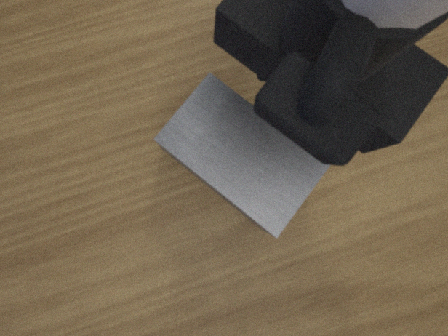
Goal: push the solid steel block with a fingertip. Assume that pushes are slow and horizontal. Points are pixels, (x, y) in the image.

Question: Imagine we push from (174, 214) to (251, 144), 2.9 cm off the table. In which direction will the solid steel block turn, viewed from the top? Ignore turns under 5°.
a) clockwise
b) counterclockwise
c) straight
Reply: c
